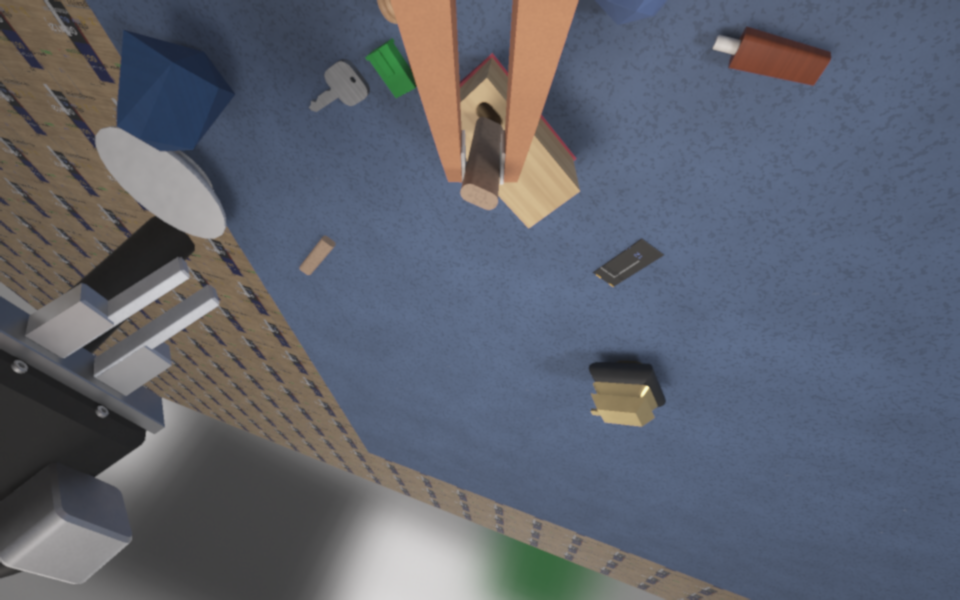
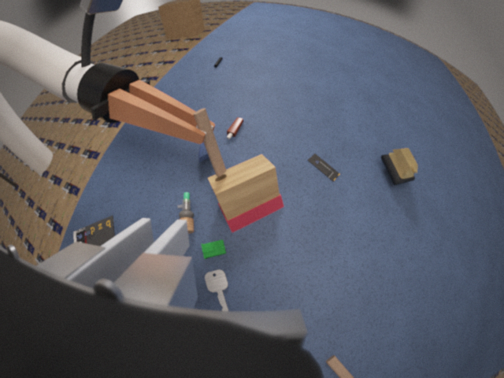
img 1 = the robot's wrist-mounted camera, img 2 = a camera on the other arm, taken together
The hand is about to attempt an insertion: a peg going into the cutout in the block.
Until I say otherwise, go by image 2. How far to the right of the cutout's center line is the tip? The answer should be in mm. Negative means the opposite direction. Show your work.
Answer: Tip at (221, 172), cutout at (220, 177)
Gap along the axis ≈ 6.9 mm
Pushed straight in, it lands at (223, 177)
Its miss has a component of 2.4 px to the right
Scale that way ≈ 0.89 px/mm
Offset = 2.4 / 0.89 = 2.7 mm
Final answer: 2.7

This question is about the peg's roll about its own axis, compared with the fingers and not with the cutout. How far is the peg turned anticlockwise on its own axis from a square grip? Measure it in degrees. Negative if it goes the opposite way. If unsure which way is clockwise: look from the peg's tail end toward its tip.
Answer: -24

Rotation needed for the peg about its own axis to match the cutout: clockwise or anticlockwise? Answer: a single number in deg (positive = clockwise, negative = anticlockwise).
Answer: 23

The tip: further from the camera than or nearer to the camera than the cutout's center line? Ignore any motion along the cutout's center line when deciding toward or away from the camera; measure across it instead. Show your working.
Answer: Image 2: tip at (221, 172), cutout at (220, 177)
Image 1: tip at (489, 127), cutout at (489, 116)
Let g be the gap along the axis, d the offset away from image 2's camera, and s the offset to the right in image 2
s ≈ 2.7 mm
In image 2 it looks 4.7 mm out along the axis: 0.81 g + 0.59 d = 4.7
In image 1 it looks 4.7 mm out along the axis: 0.29 g - 0.7 d + 0.65 s = 4.7
Solving: g = 6.8 mm, d = -1.4 mm
Final answer: nearer
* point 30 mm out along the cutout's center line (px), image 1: (485, 137)
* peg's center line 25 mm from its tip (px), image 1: (486, 146)
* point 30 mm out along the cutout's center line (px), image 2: (212, 156)
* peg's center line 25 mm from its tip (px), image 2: (214, 154)
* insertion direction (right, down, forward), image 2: [0.20, 0.72, 0.67]
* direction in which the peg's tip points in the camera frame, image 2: [0.19, 0.72, 0.66]
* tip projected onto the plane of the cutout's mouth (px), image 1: (490, 122)

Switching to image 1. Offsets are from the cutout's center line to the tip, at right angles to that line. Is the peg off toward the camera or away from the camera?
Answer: away from the camera

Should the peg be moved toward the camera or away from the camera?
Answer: toward the camera

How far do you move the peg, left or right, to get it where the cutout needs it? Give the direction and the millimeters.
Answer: 1.1 mm left

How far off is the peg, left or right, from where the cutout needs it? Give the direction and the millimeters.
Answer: 1.1 mm right
